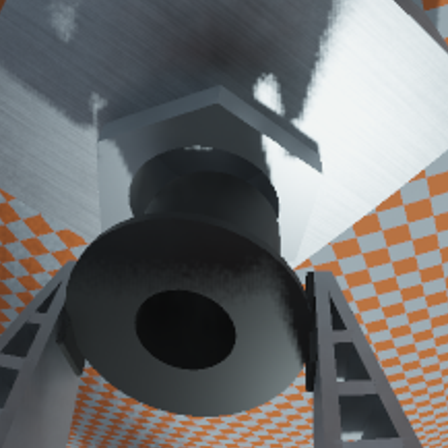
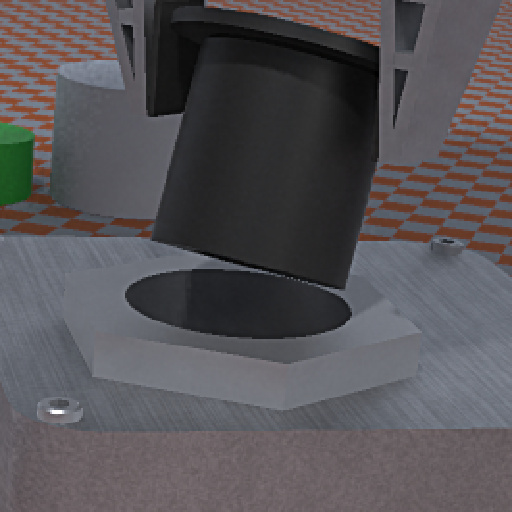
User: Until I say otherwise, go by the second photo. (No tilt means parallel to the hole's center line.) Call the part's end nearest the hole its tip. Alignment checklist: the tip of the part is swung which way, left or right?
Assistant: left
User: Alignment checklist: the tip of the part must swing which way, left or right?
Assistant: right
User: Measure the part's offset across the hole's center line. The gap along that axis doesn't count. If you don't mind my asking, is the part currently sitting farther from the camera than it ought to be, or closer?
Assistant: closer
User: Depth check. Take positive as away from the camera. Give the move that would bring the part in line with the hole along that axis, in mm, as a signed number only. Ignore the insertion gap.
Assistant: +2.5
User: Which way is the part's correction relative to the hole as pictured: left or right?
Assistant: Left
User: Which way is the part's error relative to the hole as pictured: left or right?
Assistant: Right
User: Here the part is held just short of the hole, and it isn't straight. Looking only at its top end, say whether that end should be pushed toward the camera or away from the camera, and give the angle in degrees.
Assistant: Toward the camera, 17.3°
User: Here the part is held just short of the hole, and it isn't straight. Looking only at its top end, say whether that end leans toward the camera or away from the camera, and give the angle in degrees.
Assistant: Away from the camera, 17.3°
